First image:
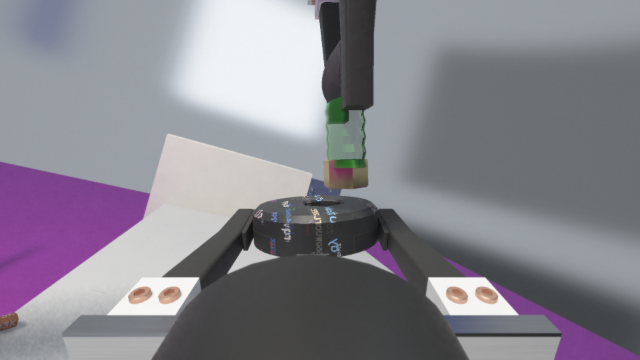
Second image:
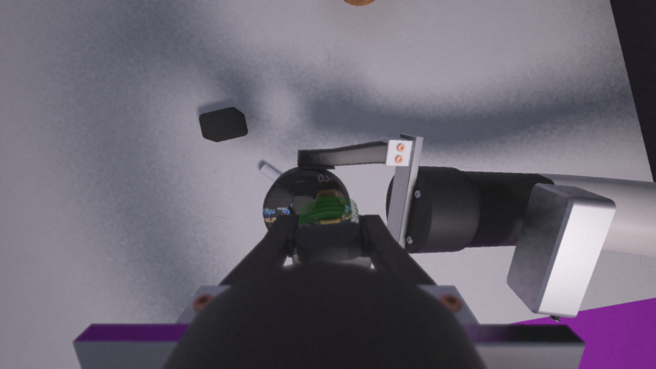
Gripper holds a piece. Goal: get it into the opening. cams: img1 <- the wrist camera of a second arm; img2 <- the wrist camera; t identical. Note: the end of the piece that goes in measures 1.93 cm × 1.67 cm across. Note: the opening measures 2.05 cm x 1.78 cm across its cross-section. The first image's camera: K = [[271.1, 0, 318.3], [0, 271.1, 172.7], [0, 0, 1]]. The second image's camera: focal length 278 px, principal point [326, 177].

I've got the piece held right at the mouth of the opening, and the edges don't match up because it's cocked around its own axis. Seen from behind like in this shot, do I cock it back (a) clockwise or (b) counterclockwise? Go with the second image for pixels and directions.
a
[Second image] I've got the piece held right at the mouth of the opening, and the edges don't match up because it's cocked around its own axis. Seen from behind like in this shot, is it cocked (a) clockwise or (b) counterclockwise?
b
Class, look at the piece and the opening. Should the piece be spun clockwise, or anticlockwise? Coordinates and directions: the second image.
clockwise
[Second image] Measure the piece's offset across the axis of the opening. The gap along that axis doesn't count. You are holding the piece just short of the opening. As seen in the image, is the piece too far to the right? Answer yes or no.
Yes
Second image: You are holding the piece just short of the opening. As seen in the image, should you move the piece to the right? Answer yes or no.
No
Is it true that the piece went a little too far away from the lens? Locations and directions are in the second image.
No
